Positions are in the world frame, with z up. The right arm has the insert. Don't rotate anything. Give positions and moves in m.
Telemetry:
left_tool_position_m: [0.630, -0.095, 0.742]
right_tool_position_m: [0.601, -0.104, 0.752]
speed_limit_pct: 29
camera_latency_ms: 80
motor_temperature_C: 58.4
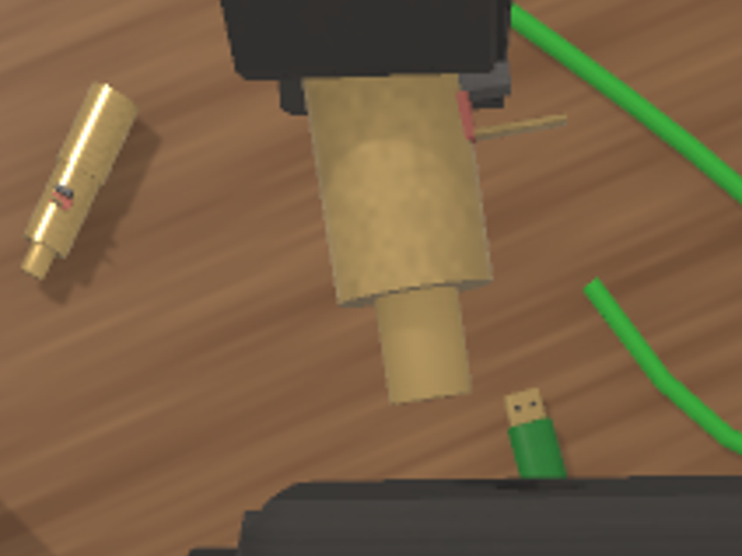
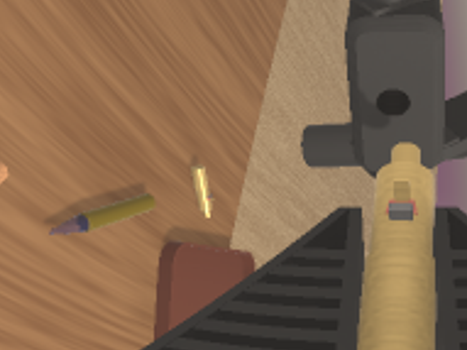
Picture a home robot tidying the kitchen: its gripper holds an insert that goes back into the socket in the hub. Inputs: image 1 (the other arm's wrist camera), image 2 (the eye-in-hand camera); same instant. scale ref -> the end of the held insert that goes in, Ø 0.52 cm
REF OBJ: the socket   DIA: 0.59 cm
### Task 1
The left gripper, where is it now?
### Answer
[0.630, -0.095, 0.742]
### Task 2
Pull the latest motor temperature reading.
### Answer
58.4 C
